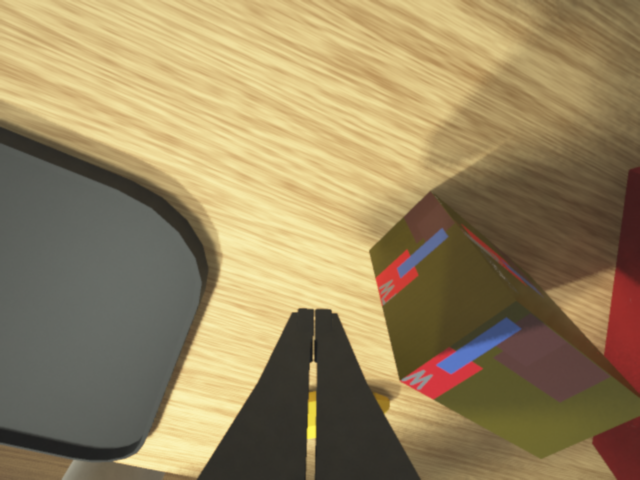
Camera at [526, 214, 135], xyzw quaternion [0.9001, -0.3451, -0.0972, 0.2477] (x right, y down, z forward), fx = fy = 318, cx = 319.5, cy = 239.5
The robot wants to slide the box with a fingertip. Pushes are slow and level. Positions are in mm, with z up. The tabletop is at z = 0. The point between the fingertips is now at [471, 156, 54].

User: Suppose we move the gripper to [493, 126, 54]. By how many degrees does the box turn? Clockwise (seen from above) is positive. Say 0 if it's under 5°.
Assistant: 0

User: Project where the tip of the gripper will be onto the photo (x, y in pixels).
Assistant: [417, 333]

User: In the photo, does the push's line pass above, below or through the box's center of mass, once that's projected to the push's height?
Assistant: Through it
